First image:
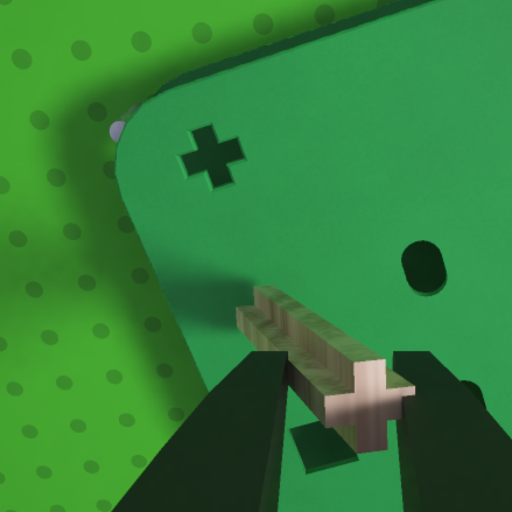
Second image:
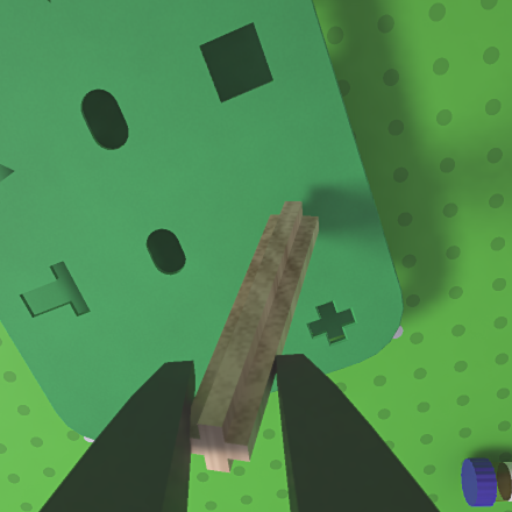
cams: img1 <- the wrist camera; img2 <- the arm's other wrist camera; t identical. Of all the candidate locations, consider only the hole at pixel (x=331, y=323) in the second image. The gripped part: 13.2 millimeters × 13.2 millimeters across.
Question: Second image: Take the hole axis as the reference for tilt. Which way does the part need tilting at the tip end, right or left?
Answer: Left
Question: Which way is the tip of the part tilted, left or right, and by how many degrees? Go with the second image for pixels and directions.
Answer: Right, 19 degrees
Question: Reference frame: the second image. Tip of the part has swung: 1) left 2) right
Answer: 2
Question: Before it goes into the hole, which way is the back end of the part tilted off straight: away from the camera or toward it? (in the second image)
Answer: The back end is tilted 11° away from the camera.
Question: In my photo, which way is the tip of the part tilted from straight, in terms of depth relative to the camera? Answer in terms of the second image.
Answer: Toward the camera
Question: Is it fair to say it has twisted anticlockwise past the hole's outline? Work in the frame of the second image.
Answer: No
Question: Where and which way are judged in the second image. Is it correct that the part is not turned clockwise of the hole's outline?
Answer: No
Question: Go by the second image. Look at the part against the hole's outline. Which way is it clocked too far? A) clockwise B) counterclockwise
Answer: A
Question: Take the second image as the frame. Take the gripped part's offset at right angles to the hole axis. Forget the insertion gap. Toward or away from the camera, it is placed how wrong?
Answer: Too much toward the camera
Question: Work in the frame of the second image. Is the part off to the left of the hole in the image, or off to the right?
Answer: It's off to the left.
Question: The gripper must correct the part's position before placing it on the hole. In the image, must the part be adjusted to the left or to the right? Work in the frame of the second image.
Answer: To the right
